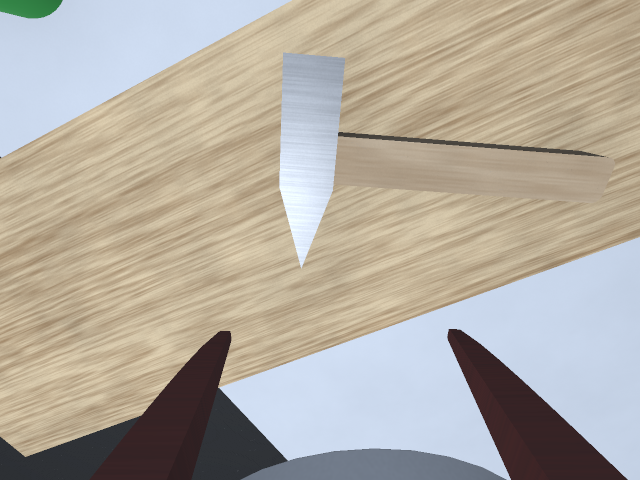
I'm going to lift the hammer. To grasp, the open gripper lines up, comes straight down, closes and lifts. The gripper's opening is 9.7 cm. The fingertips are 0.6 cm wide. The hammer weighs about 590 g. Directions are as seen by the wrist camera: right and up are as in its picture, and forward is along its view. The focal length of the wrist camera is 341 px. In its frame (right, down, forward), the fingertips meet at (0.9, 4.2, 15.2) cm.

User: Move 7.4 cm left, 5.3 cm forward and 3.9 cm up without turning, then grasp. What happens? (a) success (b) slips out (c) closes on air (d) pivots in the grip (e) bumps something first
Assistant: e
